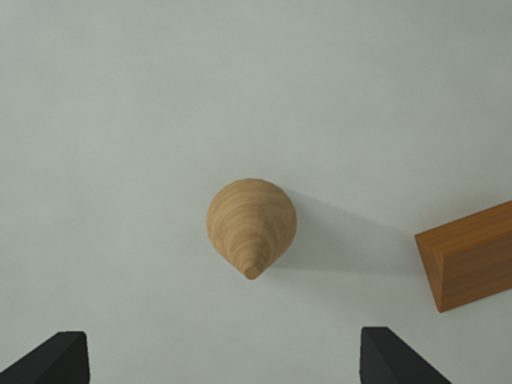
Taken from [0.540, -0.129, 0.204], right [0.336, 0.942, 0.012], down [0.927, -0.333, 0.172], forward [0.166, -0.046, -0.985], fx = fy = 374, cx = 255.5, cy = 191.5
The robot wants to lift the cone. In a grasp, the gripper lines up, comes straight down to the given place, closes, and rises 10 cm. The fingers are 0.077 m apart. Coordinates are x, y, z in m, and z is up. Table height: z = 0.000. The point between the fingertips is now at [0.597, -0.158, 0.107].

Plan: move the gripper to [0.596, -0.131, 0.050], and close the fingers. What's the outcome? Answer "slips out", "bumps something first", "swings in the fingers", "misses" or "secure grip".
secure grip
